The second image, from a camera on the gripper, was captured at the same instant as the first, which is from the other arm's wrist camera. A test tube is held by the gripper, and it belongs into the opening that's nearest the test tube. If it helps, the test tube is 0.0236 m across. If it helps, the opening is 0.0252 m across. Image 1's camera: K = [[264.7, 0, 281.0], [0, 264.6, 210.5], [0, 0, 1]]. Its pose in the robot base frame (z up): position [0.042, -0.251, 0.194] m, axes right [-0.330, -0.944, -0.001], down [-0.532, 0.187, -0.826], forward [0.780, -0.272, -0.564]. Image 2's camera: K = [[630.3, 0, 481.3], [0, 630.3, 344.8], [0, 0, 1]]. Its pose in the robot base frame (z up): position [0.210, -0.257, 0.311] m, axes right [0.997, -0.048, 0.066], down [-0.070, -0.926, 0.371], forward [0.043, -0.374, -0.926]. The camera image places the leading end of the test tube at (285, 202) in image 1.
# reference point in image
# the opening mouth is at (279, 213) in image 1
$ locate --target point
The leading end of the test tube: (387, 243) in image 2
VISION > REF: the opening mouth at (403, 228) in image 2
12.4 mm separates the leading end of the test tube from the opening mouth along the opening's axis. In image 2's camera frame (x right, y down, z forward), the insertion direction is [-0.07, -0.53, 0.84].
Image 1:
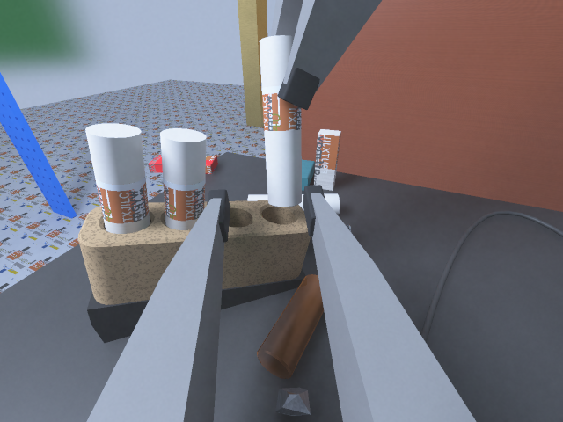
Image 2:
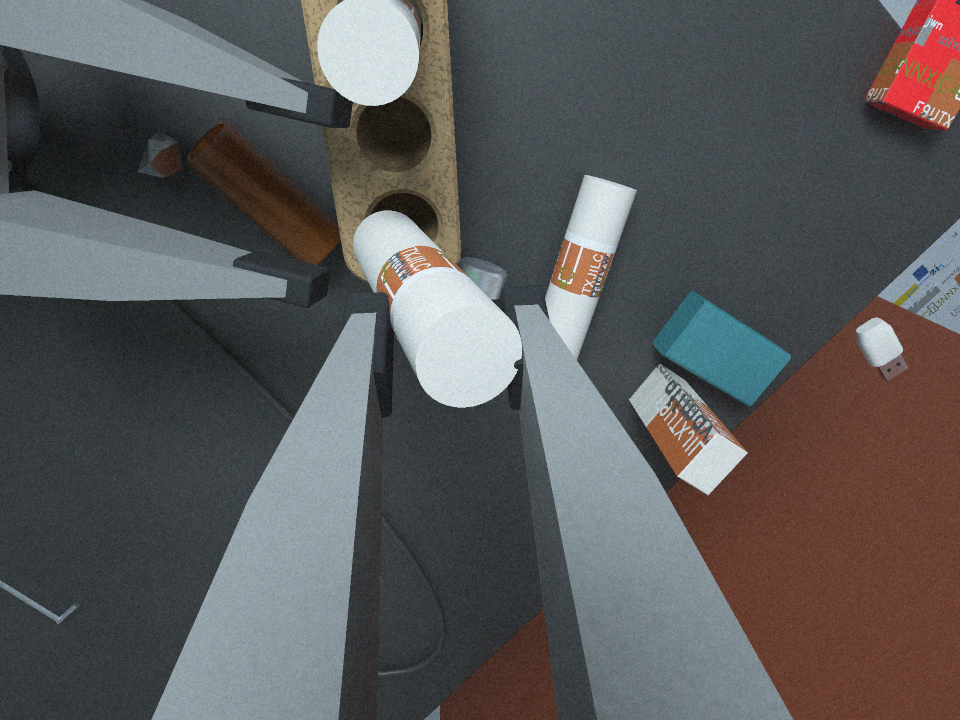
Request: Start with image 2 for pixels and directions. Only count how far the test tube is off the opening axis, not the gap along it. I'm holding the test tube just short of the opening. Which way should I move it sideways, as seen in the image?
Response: Right.
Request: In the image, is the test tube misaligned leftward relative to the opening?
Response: Yes
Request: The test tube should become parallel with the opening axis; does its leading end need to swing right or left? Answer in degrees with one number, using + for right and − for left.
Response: 12
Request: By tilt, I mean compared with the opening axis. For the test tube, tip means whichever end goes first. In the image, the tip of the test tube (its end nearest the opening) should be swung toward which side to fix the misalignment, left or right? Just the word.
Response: right
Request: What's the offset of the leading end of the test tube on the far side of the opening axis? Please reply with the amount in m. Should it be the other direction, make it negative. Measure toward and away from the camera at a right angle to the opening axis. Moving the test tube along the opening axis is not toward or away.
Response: 0.001
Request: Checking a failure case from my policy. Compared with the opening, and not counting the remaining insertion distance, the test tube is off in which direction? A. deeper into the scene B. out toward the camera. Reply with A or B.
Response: A
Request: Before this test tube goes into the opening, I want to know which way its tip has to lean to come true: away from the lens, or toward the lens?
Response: Toward the lens
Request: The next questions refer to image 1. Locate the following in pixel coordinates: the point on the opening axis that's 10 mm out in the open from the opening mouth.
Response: (281, 201)
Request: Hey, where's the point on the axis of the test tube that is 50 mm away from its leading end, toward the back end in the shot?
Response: (282, 127)
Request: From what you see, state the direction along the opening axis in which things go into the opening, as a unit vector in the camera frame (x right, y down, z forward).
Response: [-0.17, 0.85, 0.51]
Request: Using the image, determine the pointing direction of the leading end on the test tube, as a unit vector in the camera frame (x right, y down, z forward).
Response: [0.04, 0.94, 0.34]
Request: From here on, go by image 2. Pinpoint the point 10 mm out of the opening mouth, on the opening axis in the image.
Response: (402, 239)
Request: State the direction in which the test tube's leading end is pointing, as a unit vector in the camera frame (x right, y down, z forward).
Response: [-0.31, -0.39, 0.87]
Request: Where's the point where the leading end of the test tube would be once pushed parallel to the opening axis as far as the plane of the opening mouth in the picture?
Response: (388, 230)
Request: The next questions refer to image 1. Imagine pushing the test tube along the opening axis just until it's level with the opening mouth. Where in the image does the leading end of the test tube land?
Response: (282, 217)
